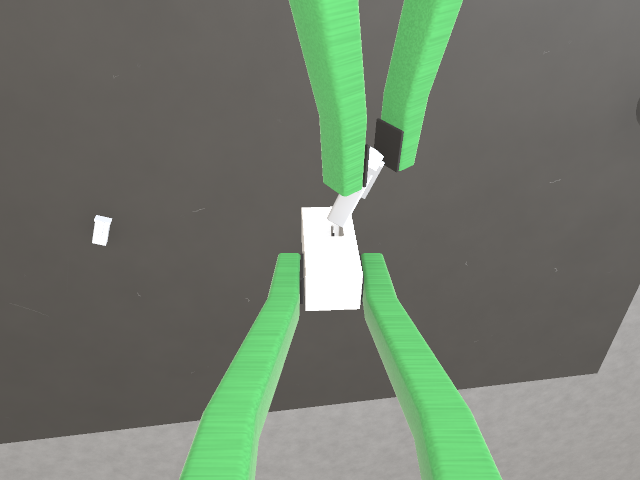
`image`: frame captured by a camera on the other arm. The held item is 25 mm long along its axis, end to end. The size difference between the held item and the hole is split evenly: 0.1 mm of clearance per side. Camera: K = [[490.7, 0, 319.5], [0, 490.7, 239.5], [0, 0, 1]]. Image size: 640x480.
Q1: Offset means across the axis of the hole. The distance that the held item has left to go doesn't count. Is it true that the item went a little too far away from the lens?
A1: No
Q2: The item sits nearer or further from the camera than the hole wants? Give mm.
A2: Nearer, 2 mm.
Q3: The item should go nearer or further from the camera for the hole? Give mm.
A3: Further, 2 mm.
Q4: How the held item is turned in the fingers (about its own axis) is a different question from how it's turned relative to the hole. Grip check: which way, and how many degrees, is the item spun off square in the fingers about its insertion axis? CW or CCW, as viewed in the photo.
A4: CCW 29.8°
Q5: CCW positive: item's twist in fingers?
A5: +29.8°
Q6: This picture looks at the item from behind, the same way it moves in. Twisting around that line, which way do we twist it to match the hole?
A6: Counterclockwise.
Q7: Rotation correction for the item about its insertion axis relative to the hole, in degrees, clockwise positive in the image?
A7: -23.0
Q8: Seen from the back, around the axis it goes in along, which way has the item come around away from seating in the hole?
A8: Clockwise
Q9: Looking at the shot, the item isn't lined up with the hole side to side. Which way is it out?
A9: Right
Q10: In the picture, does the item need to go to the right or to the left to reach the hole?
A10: It needs to go to the left.
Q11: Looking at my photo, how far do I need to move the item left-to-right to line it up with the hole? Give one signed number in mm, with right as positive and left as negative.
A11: -2 mm
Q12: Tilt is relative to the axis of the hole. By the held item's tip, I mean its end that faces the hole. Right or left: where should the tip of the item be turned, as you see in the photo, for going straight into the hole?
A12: right
